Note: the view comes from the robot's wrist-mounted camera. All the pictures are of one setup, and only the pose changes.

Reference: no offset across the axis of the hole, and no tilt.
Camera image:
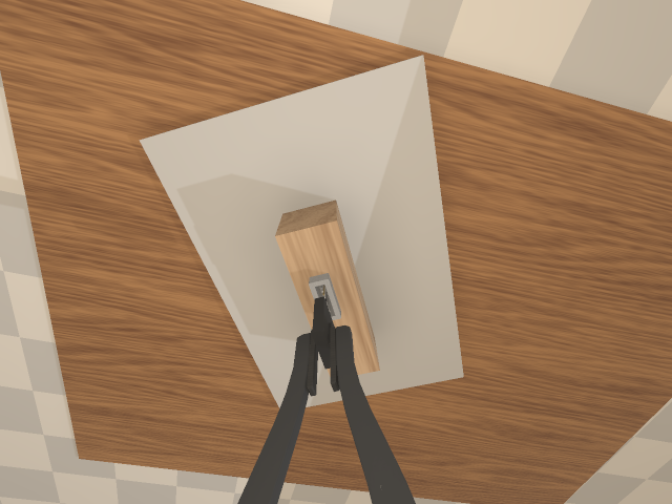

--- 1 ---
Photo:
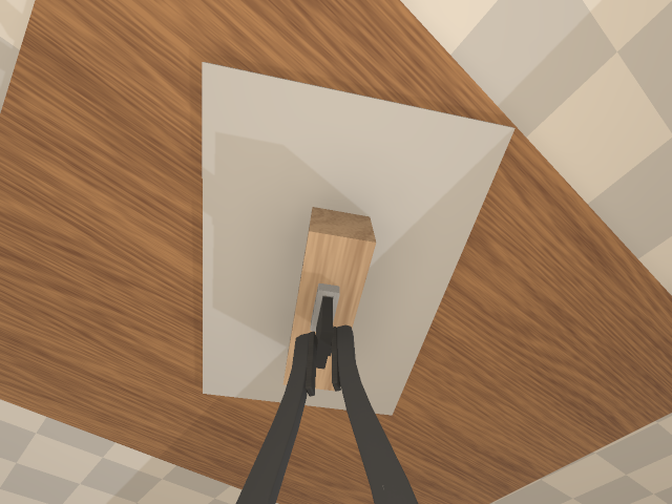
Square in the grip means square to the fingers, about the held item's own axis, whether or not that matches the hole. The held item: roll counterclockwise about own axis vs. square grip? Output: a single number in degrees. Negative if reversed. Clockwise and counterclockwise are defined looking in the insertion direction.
-26

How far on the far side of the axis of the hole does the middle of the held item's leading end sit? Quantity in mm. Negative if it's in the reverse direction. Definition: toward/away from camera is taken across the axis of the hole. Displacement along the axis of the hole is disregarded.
-0.1

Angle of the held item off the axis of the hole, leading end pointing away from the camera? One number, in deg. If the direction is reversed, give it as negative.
0

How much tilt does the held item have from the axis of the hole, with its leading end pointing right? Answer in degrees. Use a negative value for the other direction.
0
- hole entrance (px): x=324, y=312
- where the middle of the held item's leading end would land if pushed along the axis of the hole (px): x=324, y=312

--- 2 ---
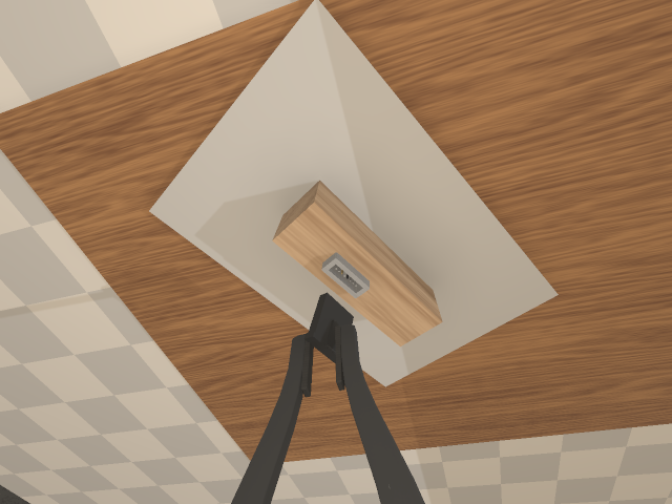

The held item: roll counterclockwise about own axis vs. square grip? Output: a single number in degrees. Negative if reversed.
+26

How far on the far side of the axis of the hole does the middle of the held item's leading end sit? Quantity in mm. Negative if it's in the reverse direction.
+4.1

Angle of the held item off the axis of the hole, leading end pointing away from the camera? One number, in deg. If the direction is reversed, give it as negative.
-11

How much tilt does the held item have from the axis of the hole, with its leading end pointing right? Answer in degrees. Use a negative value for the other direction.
+9
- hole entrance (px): x=346, y=279
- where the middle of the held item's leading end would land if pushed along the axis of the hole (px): x=338, y=285
